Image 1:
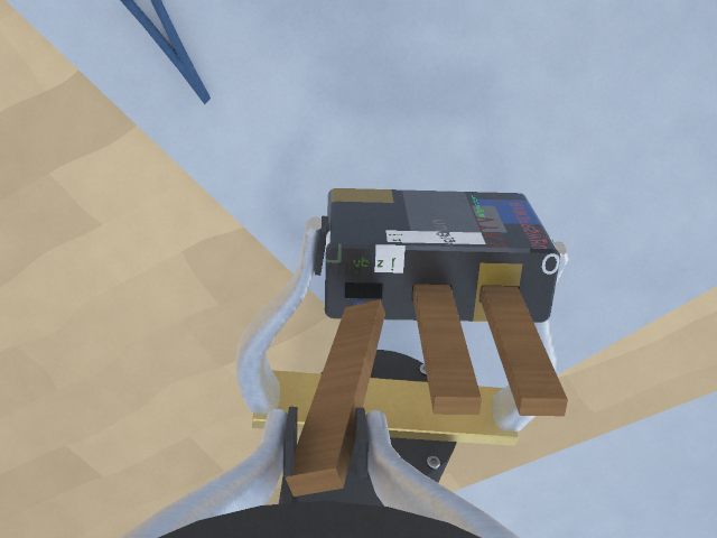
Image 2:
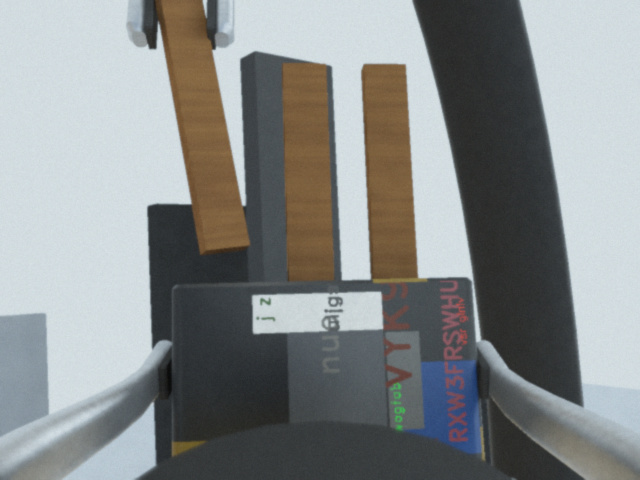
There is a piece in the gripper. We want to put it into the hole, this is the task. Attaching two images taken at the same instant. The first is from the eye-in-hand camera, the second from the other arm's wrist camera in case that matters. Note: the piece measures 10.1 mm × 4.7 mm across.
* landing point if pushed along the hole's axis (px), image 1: (364, 296)
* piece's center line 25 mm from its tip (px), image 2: (205, 143)
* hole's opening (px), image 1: (363, 291)
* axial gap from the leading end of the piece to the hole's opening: 8 mm
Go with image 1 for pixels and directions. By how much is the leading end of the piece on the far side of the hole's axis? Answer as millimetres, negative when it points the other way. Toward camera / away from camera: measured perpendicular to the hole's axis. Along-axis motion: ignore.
2
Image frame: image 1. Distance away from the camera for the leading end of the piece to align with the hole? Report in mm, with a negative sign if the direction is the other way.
-2
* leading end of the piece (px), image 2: (225, 250)
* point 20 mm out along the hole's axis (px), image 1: (365, 329)
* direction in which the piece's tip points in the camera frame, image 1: [0.14, -0.40, 0.90]
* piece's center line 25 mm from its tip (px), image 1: (350, 359)
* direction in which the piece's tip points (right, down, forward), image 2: [0.21, 0.96, -0.18]
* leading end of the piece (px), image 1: (365, 311)
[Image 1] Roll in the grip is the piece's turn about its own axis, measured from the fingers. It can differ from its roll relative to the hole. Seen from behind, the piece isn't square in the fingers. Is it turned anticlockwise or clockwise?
anticlockwise
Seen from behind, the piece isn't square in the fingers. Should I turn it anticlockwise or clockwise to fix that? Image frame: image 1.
clockwise
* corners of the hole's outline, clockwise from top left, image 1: (345, 283), (382, 283), (381, 299), (344, 298)
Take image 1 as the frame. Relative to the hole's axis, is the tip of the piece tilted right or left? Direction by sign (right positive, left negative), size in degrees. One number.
9
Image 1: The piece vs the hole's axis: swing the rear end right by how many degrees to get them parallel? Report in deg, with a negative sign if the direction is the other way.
9
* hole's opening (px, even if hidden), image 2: (225, 286)
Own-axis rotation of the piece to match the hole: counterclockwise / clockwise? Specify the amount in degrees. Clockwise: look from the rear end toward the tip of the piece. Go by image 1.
21° clockwise
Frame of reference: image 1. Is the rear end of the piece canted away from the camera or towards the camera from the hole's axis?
towards
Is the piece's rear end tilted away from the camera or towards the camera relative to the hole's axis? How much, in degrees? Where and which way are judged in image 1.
3° towards
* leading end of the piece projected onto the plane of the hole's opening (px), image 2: (225, 286)
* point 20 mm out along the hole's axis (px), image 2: (224, 197)
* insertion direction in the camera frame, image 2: [0.04, 0.99, -0.16]
